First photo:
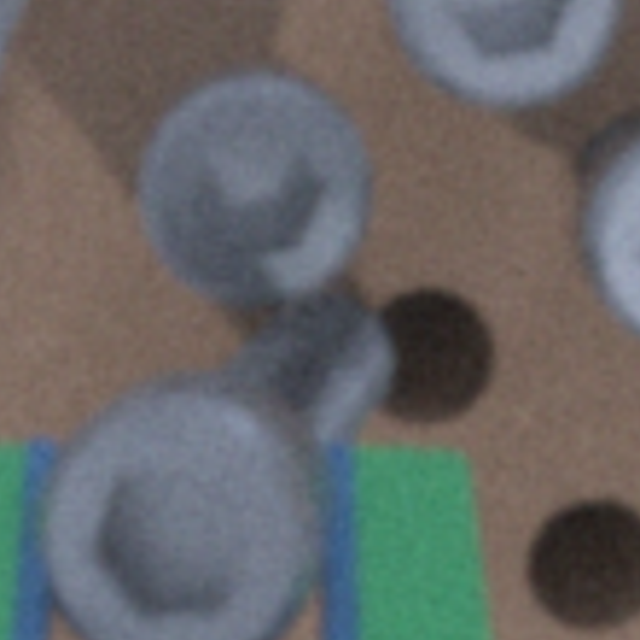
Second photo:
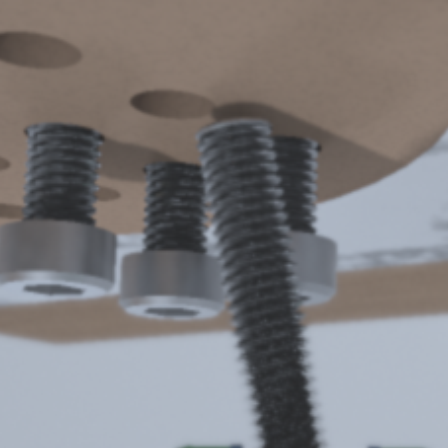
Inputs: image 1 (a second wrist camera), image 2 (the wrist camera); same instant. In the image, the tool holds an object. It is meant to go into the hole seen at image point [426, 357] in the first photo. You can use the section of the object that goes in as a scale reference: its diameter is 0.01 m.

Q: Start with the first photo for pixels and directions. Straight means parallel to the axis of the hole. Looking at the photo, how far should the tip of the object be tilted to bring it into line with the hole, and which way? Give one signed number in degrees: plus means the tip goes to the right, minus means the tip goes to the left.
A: -10.2°
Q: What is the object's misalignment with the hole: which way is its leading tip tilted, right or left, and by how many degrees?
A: Right, 10.2 degrees
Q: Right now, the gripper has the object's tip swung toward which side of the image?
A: Right
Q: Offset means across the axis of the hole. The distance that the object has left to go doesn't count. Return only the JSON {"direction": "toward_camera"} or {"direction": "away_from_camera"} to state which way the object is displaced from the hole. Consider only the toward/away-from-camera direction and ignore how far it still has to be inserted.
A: {"direction": "toward_camera"}
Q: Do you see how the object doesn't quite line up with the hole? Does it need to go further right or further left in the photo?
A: It needs to go further right.
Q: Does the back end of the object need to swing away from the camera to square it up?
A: Yes
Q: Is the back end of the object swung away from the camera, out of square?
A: No
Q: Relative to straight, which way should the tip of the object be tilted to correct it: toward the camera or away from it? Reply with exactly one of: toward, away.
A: toward
